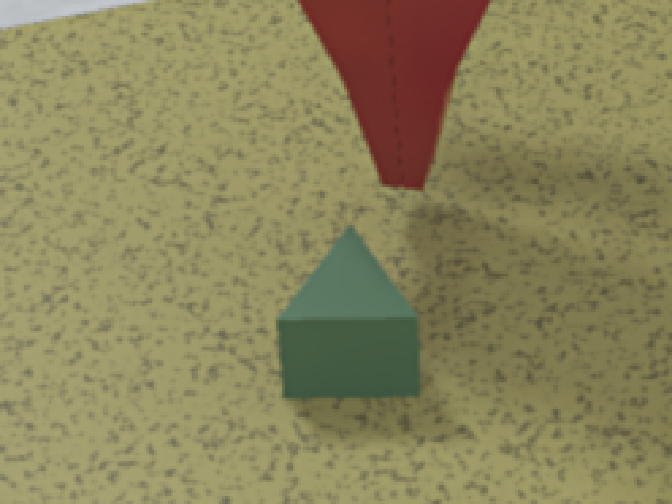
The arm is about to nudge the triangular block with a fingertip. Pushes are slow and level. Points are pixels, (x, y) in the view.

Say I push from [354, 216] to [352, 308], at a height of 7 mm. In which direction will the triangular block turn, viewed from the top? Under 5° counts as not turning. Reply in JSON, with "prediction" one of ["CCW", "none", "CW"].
{"prediction": "none"}
